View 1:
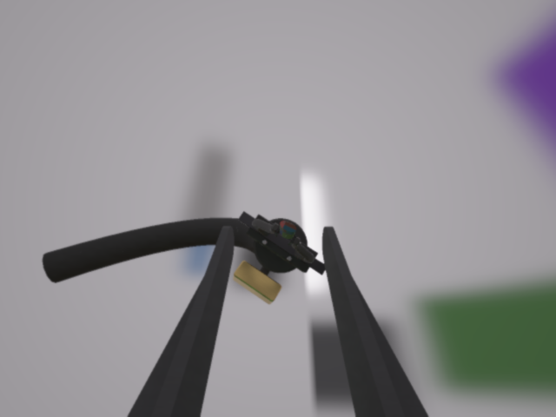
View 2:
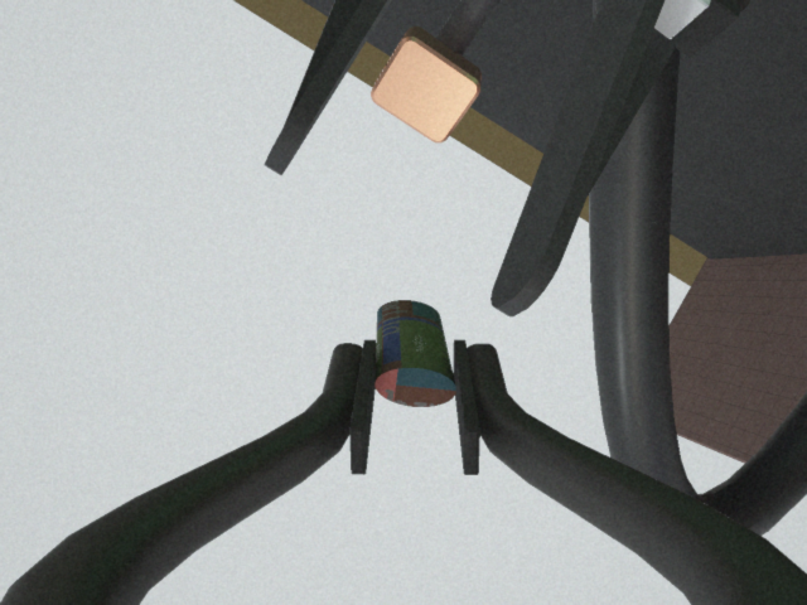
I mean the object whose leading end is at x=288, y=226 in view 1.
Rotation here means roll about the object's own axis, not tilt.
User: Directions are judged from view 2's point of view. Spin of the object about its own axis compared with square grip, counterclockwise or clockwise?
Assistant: Clockwise

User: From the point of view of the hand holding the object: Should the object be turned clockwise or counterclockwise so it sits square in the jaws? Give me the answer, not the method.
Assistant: Counterclockwise

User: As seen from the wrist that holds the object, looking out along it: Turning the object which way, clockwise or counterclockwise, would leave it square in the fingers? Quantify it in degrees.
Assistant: 7° counterclockwise

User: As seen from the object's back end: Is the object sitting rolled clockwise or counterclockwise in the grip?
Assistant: Clockwise
